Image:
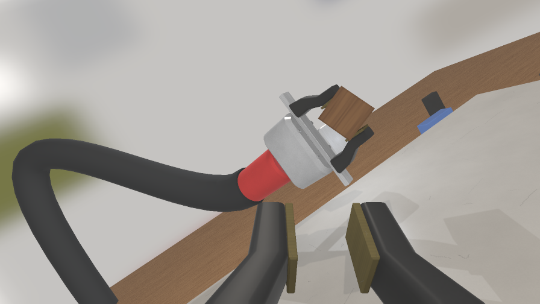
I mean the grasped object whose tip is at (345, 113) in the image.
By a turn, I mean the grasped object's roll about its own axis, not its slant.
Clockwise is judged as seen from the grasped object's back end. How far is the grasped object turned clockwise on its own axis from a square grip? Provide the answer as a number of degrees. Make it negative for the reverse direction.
18
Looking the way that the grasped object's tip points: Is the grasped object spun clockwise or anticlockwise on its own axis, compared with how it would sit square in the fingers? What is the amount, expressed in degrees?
Clockwise, 18 deg
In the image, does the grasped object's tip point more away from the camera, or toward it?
Toward
